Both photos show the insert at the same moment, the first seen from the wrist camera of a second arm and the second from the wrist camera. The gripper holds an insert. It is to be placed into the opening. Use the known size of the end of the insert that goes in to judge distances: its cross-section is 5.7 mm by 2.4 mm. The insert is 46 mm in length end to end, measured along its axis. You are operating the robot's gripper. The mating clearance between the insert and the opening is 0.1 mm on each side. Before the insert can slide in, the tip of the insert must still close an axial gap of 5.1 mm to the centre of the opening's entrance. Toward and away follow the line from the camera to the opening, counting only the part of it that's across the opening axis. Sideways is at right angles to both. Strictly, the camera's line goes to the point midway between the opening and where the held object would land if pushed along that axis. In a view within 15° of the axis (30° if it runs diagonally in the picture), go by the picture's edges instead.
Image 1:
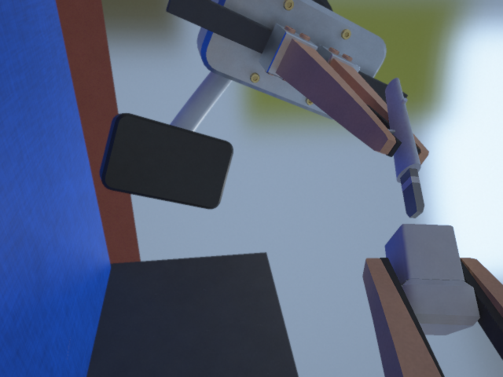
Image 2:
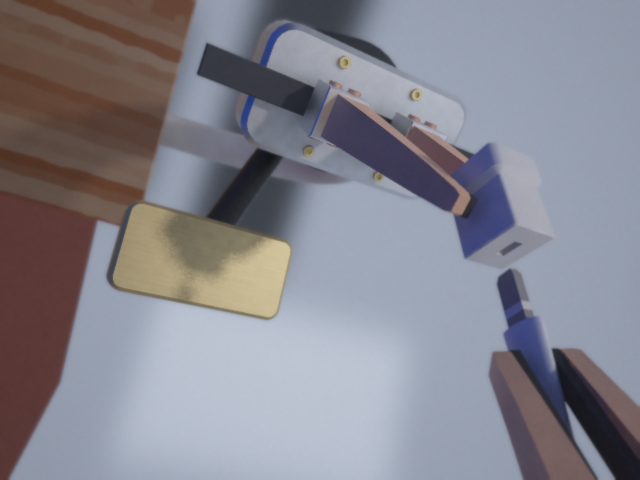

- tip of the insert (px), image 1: (416, 215)
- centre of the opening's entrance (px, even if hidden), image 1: (416, 235)
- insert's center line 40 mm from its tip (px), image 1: (394, 100)
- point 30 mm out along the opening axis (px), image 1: (401, 143)
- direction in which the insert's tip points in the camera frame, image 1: [-0.02, 0.88, -0.48]
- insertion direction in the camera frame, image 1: [-0.04, 0.88, -0.48]
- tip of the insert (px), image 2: (506, 272)
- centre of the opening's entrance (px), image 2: (508, 249)
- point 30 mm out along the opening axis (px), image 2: (549, 379)
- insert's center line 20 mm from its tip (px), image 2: (531, 358)
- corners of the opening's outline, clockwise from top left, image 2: (495, 254), (514, 241), (522, 243), (503, 256)
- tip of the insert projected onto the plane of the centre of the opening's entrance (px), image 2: (501, 253)
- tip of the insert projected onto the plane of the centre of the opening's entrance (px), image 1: (419, 232)

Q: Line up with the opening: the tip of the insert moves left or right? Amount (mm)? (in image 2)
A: right, 1.9 mm

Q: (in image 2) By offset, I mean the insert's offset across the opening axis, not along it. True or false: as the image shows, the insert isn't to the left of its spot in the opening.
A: False

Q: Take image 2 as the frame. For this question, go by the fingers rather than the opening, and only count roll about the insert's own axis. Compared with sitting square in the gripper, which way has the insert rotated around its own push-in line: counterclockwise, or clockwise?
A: It has rotated clockwise, by 21 degrees.

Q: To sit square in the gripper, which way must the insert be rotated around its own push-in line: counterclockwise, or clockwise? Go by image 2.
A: It must be rotated counterclockwise, by 21 degrees.

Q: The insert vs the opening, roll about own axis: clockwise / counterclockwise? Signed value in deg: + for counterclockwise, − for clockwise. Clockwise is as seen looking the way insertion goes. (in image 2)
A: +8

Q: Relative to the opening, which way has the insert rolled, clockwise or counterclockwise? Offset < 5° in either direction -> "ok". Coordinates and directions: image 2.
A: counterclockwise

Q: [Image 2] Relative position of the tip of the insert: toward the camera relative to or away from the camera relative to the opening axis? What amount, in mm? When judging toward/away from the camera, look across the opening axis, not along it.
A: away, 1.2 mm

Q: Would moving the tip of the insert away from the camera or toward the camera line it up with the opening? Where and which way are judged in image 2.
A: toward

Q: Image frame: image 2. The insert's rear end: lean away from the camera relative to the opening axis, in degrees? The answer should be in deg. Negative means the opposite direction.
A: -1

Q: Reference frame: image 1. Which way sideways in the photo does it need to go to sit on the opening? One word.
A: left

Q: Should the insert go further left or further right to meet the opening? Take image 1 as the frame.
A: left
